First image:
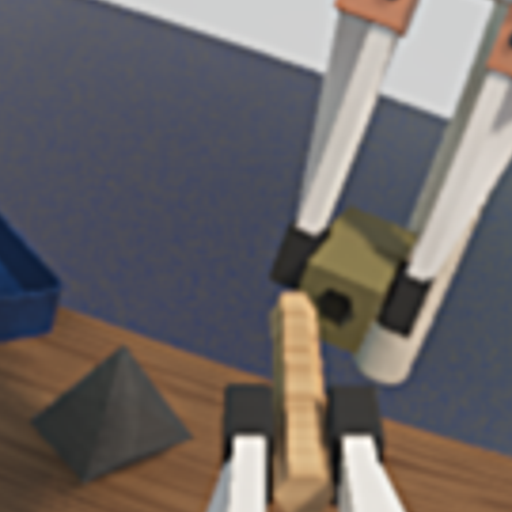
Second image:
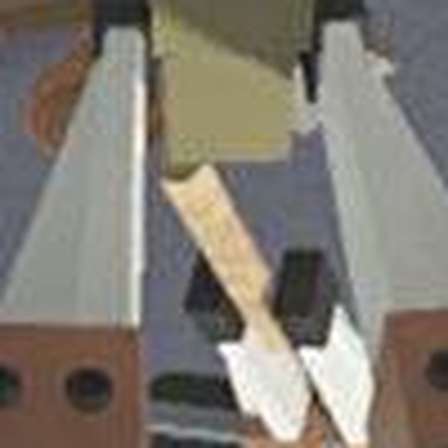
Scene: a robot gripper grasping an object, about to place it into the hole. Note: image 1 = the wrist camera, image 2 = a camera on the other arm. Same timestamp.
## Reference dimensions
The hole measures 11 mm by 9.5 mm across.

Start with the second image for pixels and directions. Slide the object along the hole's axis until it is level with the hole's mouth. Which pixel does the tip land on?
(180, 123)
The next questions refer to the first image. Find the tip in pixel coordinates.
(293, 310)
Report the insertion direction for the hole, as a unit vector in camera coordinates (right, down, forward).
[0.25, -0.25, 0.93]
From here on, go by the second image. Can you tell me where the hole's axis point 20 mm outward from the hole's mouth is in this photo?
(224, 194)
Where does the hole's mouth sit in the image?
(226, 121)
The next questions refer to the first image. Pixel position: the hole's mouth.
(333, 309)
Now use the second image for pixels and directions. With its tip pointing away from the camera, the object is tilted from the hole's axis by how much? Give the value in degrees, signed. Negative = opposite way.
-1
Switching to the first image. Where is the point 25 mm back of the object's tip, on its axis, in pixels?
(296, 367)
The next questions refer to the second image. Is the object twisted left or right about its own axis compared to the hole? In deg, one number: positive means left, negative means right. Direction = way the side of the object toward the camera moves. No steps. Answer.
17
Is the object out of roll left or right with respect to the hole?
Left
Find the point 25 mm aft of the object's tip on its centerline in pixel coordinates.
(225, 240)
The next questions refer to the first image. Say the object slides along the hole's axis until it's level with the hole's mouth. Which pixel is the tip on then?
(305, 295)
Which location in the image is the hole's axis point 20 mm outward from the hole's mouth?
(312, 341)
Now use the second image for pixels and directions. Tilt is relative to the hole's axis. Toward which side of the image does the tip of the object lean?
Left
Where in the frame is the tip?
(181, 163)
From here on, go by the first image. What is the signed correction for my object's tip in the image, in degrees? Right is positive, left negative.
17°
